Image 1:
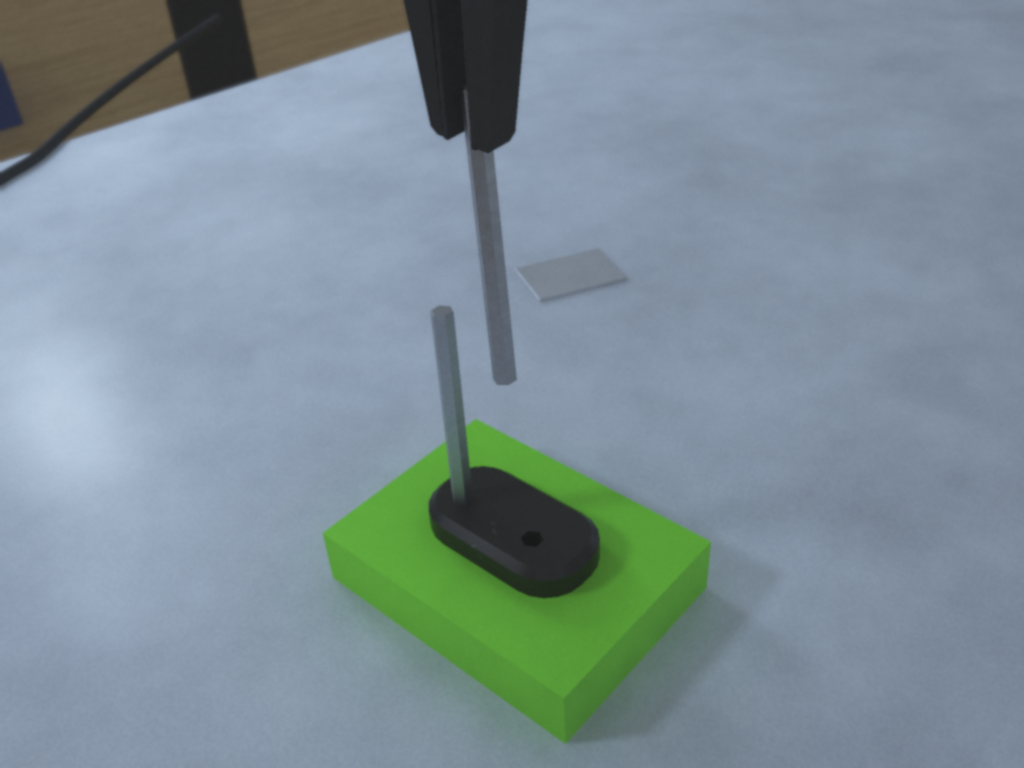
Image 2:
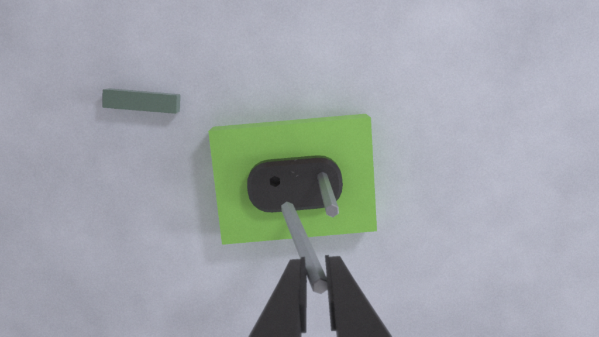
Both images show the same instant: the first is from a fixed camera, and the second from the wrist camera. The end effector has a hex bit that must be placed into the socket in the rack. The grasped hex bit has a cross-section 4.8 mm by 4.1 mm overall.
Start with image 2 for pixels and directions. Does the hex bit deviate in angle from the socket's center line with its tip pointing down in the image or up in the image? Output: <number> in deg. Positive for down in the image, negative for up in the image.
-5
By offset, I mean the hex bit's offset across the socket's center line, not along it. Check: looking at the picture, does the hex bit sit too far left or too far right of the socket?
Too far right
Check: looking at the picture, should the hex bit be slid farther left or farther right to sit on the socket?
Farther left
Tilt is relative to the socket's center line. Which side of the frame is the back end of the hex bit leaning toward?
Right
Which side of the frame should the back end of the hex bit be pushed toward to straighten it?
Left
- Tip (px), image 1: (505,380)
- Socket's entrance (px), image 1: (532,538)
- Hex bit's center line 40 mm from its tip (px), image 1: (483,178)
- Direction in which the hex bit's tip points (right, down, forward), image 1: [0.09, 0.88, 0.46]
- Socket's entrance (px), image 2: (274,181)
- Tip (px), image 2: (287,207)
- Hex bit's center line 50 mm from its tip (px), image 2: (315,275)
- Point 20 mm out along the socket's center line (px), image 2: (273,193)
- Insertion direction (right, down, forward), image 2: [-0.02, -0.21, 0.98]
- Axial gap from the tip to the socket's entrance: 39.9 mm
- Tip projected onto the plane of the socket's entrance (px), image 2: (287,181)
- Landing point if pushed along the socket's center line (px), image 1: (515,526)
